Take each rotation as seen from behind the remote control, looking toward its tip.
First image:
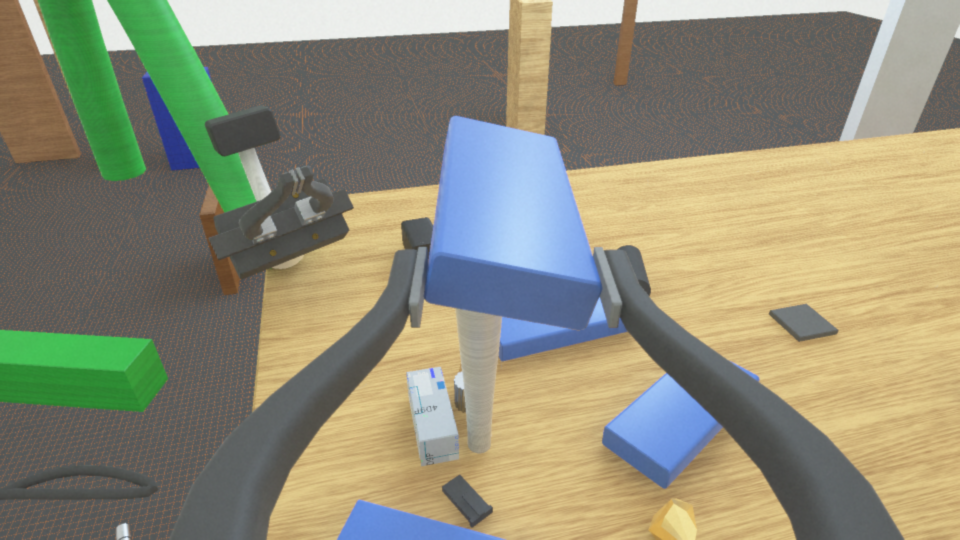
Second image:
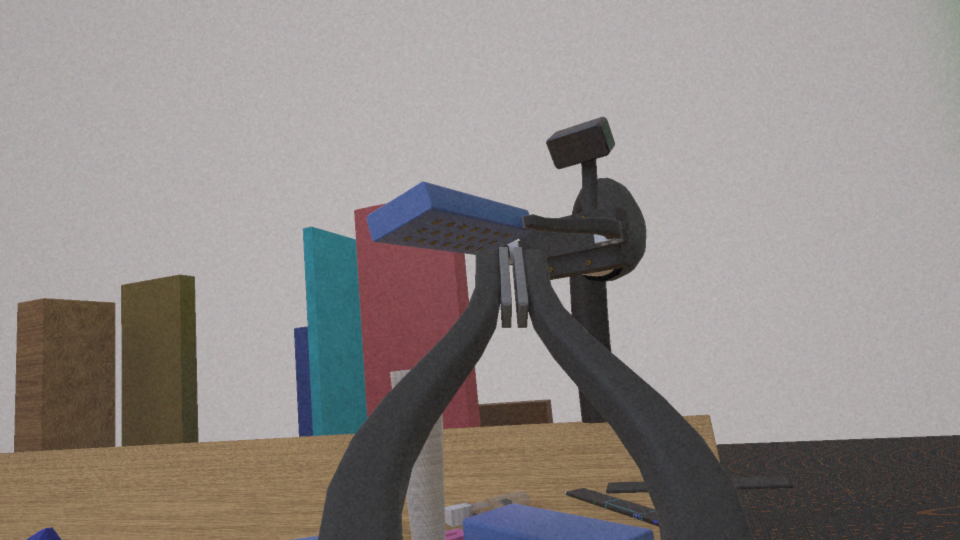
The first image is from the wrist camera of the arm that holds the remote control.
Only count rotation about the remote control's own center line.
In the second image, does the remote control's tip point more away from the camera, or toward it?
toward

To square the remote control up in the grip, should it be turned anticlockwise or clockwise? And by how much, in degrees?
anticlockwise, 13°

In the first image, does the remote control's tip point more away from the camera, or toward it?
away

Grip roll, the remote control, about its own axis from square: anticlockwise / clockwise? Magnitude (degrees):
clockwise, 13°
